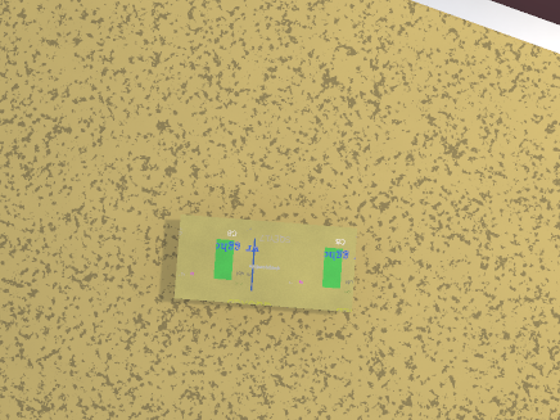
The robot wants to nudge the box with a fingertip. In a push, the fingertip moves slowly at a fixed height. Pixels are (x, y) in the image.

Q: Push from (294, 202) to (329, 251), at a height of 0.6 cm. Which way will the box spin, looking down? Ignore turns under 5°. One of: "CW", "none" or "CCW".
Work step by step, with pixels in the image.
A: In the image, it goes mostly down.
The center of mass is at (262, 264).
The push's line passes right of the center of mass.
Pushing down, right of the center of mass, turns it clockwise.
Answer: CW
